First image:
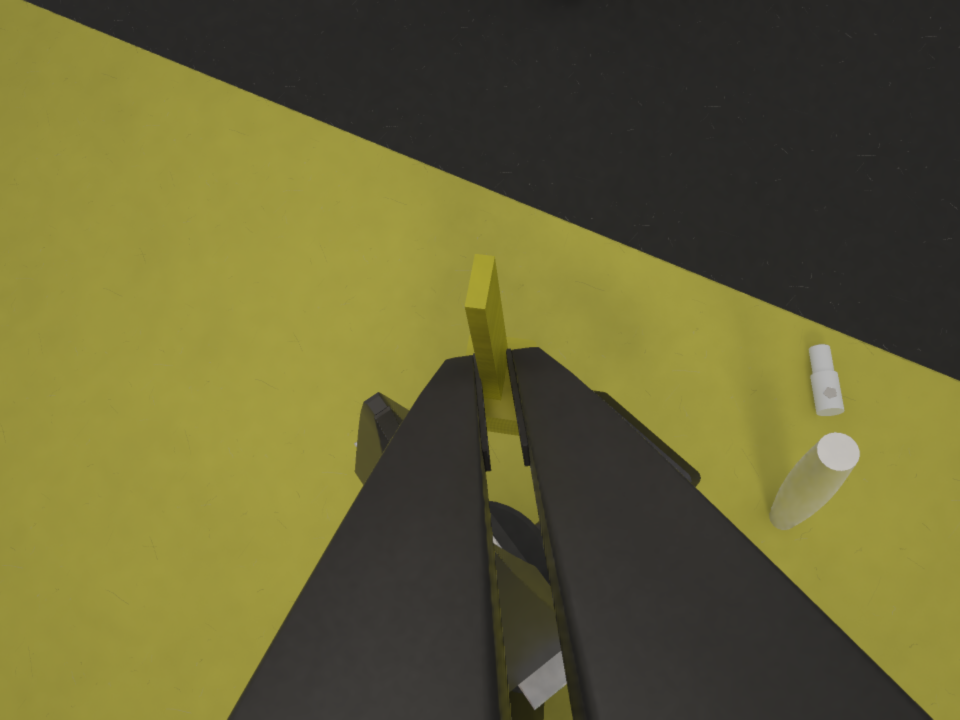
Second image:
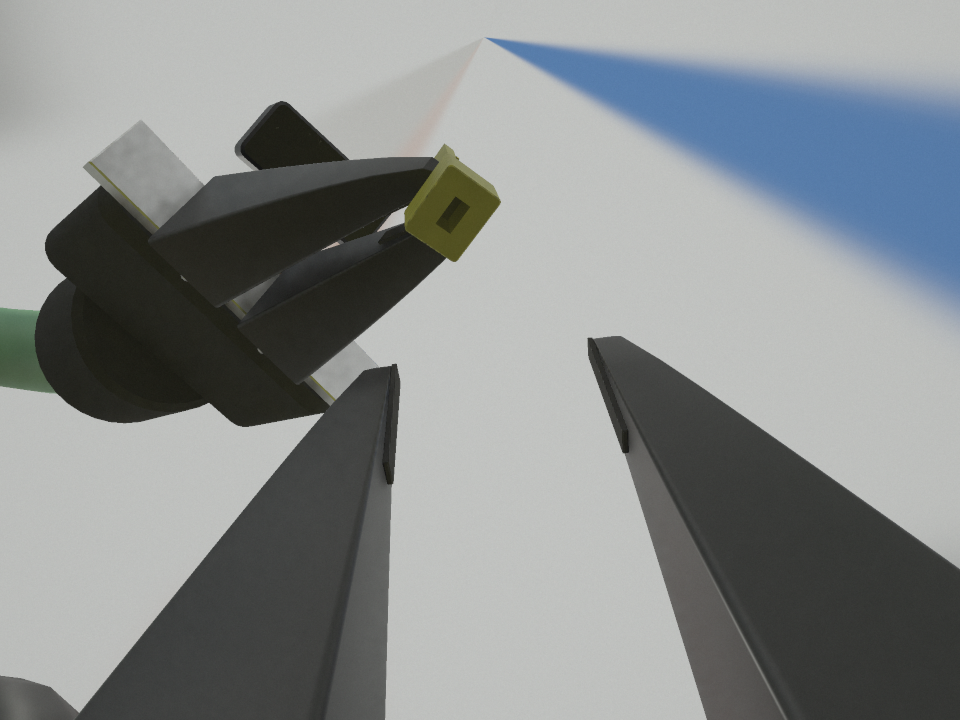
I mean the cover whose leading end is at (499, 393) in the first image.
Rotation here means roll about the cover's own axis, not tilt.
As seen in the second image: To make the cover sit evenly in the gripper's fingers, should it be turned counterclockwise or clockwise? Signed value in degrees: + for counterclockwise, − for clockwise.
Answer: -17
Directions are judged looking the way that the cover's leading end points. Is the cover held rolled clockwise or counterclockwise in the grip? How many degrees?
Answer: 17° clockwise
